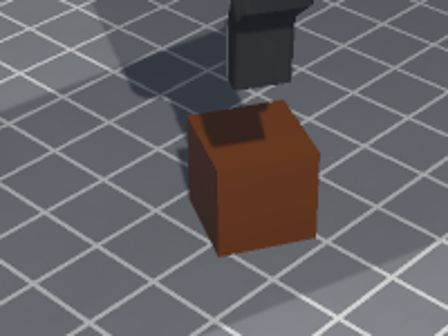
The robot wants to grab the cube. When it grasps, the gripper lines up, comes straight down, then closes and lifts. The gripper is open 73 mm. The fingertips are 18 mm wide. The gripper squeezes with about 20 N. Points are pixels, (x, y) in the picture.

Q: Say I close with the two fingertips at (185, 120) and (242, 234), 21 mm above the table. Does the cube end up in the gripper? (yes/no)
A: yes
